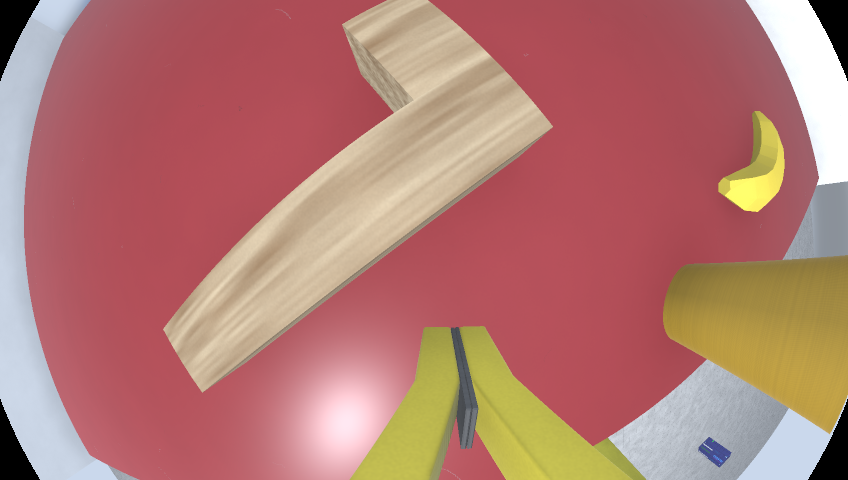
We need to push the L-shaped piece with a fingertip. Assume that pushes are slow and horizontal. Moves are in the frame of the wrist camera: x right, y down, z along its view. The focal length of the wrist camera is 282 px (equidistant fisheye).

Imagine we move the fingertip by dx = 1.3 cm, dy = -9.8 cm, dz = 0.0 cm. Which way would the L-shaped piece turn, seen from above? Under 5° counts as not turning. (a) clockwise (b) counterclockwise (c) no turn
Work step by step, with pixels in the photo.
The push goes from (453, 345) to (487, 66).
In the photo, it goes mostly up.
The center of mass is at (345, 200).
The push's line passes right of the center of mass.
Pushing up, right of the center of mass, turns it counterclockwise.
Answer: b

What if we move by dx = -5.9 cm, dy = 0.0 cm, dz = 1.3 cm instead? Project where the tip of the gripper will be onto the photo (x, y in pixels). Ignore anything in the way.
(299, 327)

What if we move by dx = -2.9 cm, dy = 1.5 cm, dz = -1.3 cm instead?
(361, 403)

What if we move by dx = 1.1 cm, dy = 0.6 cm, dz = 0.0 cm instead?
(485, 361)

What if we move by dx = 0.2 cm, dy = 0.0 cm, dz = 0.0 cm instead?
(458, 345)
